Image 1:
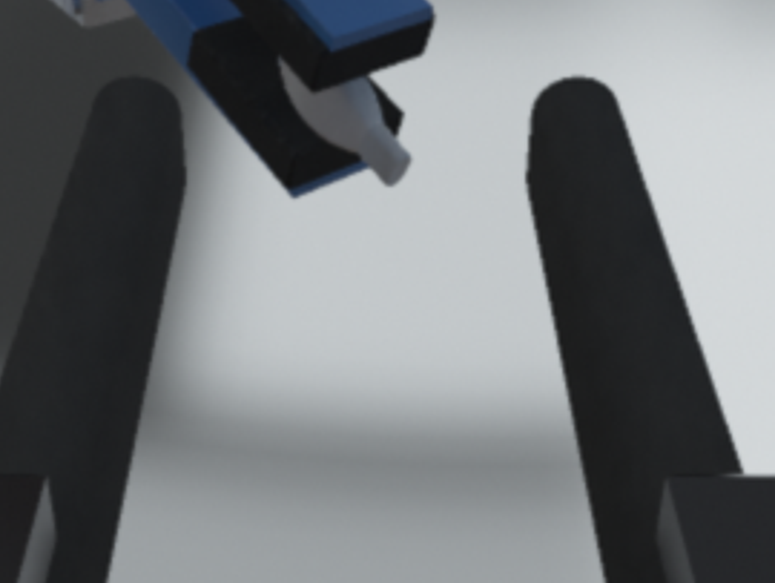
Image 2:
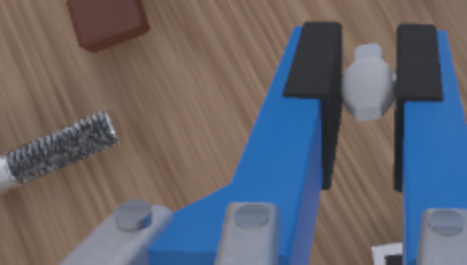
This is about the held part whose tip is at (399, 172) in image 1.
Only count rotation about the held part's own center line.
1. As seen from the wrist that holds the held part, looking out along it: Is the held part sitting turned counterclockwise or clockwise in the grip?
counterclockwise

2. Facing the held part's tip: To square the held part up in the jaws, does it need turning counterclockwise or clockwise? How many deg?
11 degrees counterclockwise
